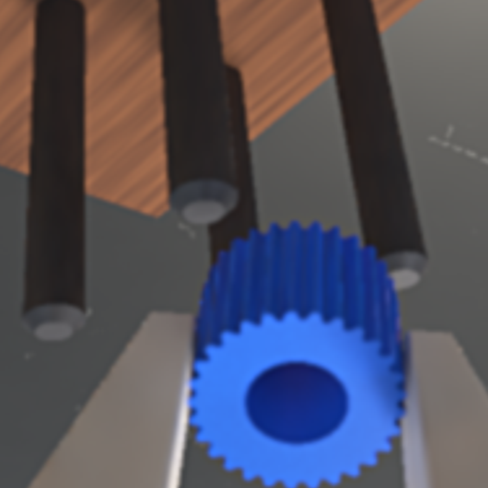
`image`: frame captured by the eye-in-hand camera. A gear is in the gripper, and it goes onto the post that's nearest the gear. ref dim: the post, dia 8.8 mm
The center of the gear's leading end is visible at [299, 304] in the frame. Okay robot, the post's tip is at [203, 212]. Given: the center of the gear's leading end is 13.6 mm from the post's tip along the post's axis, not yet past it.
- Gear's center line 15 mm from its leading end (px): [297, 388]
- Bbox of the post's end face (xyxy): [183, 200, 224, 223]
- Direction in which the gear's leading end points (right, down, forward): [0.00, -0.38, 0.92]
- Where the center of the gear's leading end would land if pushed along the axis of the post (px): [287, 207]
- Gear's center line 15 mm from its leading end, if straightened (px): [315, 425]
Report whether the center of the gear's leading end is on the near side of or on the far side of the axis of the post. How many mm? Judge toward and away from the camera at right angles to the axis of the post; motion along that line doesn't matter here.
Far side, 1.1 mm
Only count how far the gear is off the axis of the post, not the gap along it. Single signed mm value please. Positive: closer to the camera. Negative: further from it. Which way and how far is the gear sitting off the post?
-1.1
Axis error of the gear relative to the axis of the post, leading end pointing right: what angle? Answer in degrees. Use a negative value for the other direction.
+6
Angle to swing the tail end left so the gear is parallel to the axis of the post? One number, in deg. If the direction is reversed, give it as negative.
-6
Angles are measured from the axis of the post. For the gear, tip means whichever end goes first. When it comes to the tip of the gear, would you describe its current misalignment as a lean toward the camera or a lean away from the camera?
Away
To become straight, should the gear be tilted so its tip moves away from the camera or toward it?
It should be tilted so its tip moves toward the camera.
